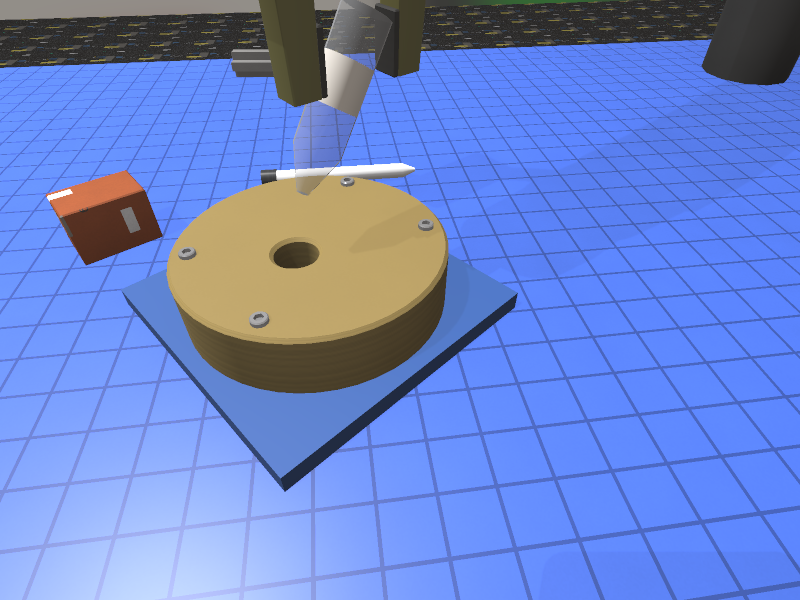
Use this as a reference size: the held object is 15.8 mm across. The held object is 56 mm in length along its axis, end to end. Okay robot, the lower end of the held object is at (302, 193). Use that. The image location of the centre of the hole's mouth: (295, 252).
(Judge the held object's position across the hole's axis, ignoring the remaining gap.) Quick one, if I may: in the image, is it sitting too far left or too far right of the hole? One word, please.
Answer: right
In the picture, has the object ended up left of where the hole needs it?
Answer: No
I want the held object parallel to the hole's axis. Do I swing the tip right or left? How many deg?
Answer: Right, 27.7°
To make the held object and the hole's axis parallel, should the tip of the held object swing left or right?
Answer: Right
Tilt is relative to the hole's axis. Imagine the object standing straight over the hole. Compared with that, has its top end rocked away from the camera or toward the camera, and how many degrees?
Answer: Away from the camera, 16.8 degrees.
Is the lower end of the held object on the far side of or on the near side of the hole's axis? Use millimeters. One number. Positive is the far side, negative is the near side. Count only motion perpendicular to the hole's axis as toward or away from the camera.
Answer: -11
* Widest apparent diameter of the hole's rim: 46 px
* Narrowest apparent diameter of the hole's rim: 27 px
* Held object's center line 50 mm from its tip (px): (359, 33)
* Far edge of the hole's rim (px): (294, 239)
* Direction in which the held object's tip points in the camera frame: [-0.39, 0.87, 0.30]
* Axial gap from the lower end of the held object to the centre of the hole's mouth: 31 mm
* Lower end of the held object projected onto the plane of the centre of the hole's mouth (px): (313, 268)
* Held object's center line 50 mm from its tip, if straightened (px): (276, 19)
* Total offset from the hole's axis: 13 mm
